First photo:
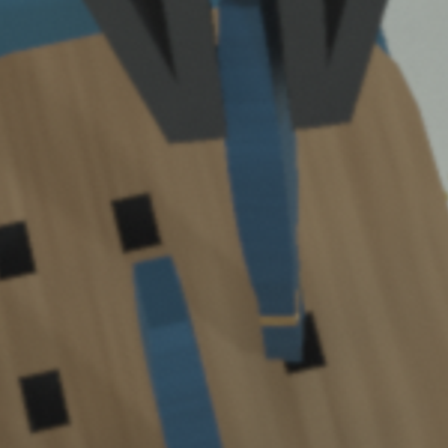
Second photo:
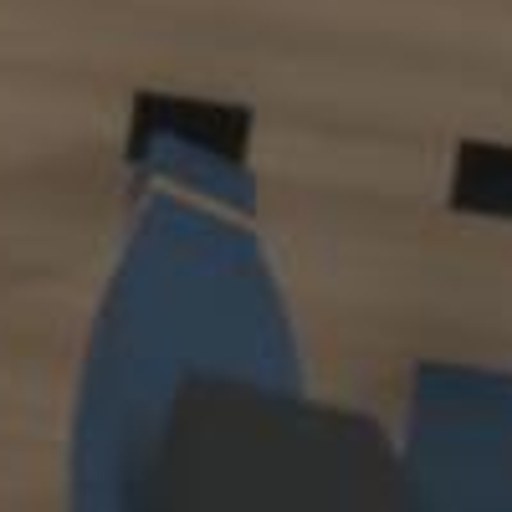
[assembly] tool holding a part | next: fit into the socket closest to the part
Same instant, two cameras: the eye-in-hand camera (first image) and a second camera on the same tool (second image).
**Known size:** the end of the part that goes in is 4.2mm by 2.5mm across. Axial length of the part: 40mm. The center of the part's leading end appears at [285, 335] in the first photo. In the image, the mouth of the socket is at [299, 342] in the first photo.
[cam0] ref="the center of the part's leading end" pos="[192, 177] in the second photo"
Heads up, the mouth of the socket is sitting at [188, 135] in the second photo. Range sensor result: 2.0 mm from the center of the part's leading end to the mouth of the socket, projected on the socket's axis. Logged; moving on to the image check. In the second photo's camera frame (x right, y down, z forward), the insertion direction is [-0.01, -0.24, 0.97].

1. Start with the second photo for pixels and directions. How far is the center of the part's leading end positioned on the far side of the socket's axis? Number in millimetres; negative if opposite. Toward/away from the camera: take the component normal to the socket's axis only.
1.0

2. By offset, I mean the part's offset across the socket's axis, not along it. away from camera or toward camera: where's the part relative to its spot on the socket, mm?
away from camera, 1.0 mm

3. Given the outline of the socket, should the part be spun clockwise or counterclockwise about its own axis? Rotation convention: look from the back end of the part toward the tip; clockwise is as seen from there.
Counterclockwise

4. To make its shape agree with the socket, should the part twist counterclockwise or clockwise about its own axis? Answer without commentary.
Counterclockwise

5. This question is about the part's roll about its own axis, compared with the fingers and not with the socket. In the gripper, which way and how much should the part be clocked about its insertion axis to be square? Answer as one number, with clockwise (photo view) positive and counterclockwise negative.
-10°

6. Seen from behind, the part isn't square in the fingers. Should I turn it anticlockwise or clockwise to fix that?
anticlockwise

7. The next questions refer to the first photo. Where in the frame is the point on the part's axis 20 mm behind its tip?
[266, 177]

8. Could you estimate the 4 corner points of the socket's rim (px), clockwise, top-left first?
[271, 319], [312, 310], [327, 366], [286, 375]

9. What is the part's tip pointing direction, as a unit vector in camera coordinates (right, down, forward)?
[0.02, 0.35, 0.94]

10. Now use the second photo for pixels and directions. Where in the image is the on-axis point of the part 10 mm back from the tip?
[191, 275]

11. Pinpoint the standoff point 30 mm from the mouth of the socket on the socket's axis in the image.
[185, 460]

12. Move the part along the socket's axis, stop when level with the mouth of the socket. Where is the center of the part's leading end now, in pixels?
[192, 160]

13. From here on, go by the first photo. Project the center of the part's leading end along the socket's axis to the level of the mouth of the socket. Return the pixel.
[286, 349]
